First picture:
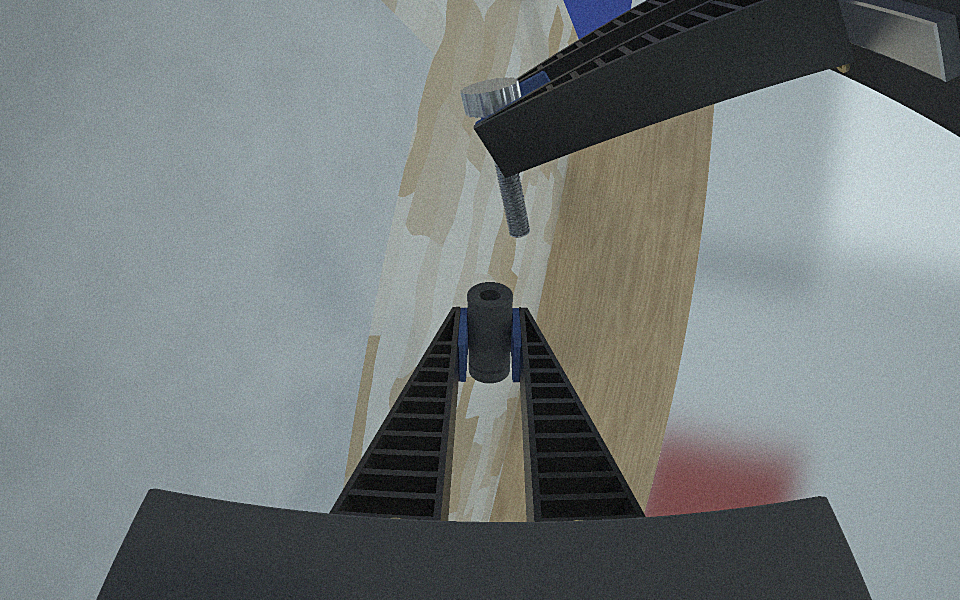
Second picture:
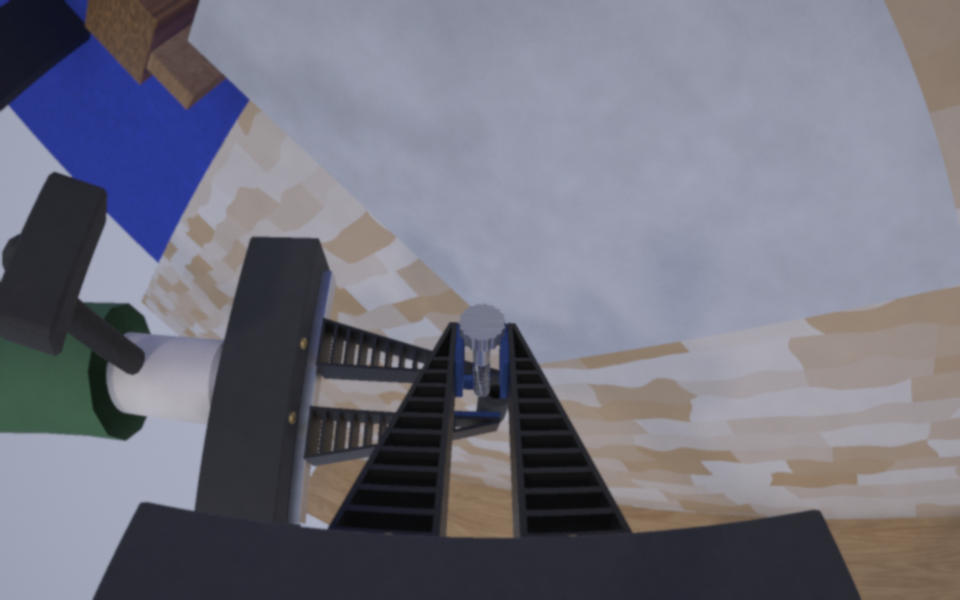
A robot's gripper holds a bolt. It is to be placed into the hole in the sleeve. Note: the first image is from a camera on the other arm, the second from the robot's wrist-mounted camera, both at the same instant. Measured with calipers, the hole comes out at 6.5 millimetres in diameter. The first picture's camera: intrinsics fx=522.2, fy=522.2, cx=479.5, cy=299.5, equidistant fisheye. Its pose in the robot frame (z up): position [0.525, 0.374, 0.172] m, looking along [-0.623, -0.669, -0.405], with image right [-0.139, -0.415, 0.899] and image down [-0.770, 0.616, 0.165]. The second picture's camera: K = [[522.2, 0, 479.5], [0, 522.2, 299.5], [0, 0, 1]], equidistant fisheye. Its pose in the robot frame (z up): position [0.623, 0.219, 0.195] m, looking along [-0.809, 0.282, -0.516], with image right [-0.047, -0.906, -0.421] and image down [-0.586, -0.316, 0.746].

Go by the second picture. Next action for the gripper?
Tilt the bolt's back end 5 degrees right and 11 degrees towards the camera, pivoting on its tip. Shift the bolt 5.6 mm right and 9.2 mm away from the camera. Then guide it straight in.
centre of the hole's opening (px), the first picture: [490, 293]
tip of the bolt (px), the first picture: [519, 232]
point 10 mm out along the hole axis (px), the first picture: [490, 265]
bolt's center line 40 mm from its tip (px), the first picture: [490, 93]
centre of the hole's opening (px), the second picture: [495, 391]
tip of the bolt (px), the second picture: [481, 390]
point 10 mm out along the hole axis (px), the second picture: [497, 383]
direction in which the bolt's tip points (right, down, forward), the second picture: [0.00, 0.64, 0.76]
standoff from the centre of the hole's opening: 24.7 mm
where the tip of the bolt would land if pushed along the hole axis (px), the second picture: [478, 409]
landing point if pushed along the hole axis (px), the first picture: [516, 306]
